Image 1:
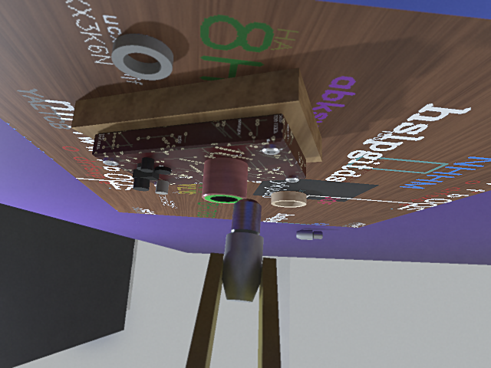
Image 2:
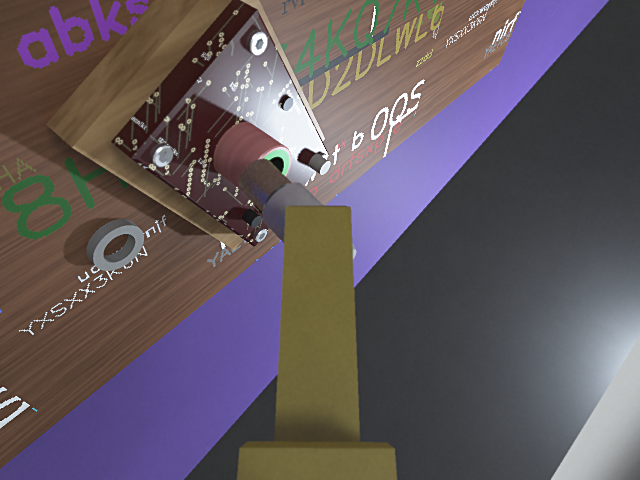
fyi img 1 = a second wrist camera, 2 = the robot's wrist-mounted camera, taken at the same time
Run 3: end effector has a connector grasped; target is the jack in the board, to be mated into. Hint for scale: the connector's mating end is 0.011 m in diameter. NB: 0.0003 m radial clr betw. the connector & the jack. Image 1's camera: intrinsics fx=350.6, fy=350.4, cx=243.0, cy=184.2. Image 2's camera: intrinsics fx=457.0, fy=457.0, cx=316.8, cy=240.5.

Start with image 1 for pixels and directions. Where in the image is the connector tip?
[248, 202]
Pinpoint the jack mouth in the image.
[224, 199]
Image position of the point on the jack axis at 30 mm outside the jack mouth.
[219, 273]
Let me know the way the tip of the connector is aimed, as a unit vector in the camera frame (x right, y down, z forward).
[0.09, -0.92, 0.37]
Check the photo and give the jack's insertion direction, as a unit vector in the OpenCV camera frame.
[0.05, -0.97, 0.25]
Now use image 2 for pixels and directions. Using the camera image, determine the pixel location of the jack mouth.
[270, 173]
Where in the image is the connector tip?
[251, 171]
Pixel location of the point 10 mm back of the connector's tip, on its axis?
[274, 194]
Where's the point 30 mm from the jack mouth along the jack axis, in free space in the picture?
[347, 228]
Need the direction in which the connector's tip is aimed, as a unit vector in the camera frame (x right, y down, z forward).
[-0.65, -0.66, 0.38]
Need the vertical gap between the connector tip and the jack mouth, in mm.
2 mm
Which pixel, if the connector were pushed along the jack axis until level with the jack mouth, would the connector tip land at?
[245, 167]
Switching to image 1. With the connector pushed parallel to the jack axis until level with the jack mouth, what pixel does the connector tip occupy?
[248, 196]
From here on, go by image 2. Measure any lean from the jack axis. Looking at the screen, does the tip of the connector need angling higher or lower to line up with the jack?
Lower
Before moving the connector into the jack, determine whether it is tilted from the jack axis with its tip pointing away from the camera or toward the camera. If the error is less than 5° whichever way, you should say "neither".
neither
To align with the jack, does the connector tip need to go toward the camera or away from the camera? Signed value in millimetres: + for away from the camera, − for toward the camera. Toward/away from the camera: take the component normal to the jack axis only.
12
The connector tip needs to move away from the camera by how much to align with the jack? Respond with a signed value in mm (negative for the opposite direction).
12
